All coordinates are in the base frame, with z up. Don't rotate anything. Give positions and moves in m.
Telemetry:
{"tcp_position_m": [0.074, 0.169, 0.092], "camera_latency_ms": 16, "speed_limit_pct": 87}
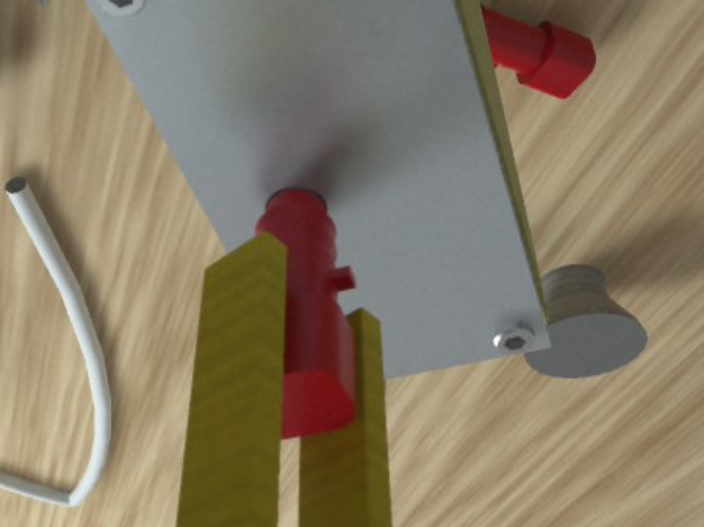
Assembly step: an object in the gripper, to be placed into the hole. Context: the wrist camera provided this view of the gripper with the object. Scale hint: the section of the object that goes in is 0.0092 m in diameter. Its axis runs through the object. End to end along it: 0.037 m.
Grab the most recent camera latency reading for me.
16 ms

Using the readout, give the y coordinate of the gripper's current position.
0.169
